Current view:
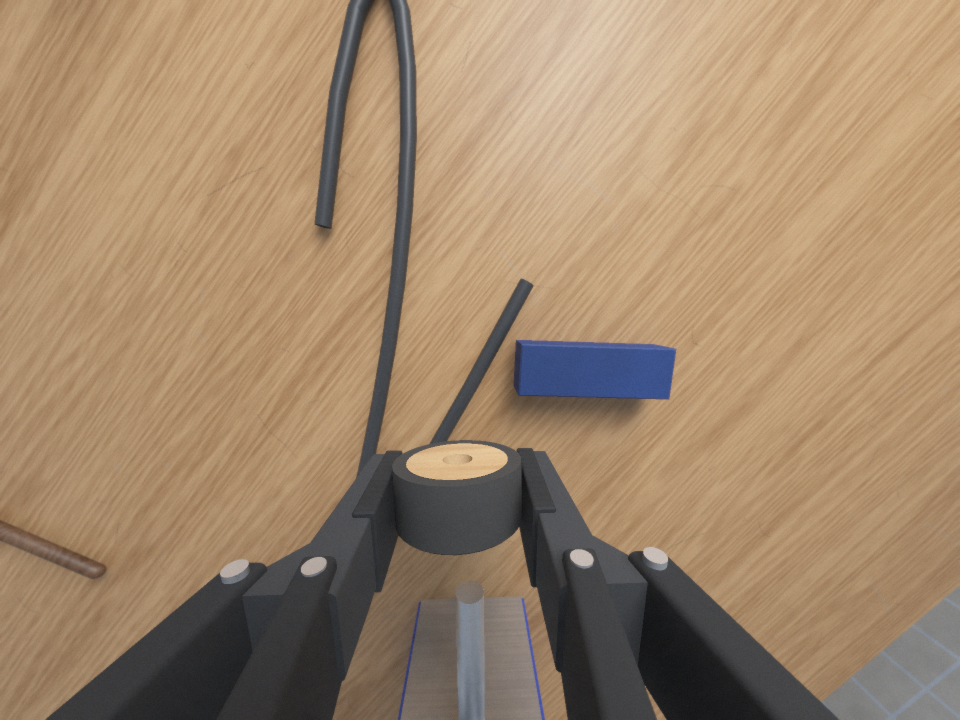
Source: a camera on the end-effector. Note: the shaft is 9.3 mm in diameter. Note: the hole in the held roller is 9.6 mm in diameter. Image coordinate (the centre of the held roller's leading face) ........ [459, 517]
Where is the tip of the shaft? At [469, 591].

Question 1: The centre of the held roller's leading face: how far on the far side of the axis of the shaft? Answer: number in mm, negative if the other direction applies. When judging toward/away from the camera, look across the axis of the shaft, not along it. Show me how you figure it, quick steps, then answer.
Leading end at [459, 517], shaft at [469, 591]
Gap along the axis ≈ 24.6 mm
Pushed straight on, it lands at [461, 583]
Its miss has a component of 9.0 px further from the camera
Scale that way ≈ 2.42 px/mm
Offset = 9.0 / 2.42 = 3.7 mm
So: 3.7

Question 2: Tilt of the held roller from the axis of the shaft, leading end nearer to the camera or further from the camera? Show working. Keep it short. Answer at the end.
If it were straight, the held roller would be seen about 56° from end-on
It's seen about 61° from end-on
Its rear end leans 61 - 56 = 5° further from the camera, so its leading end points nearer to the camera
So: Nearer

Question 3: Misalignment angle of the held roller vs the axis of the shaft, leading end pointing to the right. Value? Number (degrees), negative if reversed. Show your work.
Leading end at [459, 517]
10 mm back along its center line: [458, 487]
If it were straight, that would be at [459, 489]
The difference has a component of 0.5 px to the left
At about 3.14 px/mm, that's 0.5 / 3.14 = 0.2 mm
Its rear end leans asin(0.2 / 10) = 1° that way, so its leading end points to the right
So: 1

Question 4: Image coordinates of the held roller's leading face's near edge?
[459, 556]

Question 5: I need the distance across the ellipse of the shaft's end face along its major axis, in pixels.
29 px

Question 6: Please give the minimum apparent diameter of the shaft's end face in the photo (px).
23 px

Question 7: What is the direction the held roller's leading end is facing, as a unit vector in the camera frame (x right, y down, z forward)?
[0.03, 0.99, 0.10]

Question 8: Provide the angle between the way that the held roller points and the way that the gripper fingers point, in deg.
97 degrees
